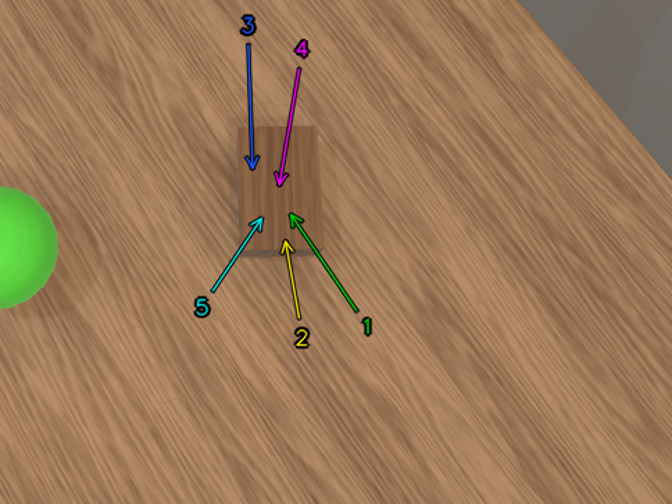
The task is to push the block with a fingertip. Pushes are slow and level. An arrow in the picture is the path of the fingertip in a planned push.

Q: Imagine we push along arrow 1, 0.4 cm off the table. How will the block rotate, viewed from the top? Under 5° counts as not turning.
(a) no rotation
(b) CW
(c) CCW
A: a
